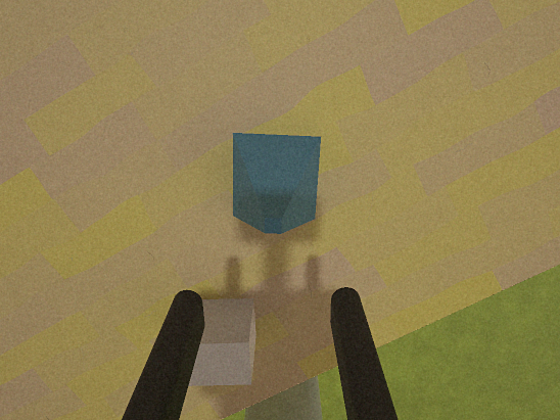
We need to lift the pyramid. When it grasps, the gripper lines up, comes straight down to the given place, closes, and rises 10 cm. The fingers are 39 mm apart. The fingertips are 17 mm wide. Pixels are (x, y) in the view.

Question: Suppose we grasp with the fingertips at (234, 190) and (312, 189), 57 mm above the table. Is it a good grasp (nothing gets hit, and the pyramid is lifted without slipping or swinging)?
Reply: Yes.
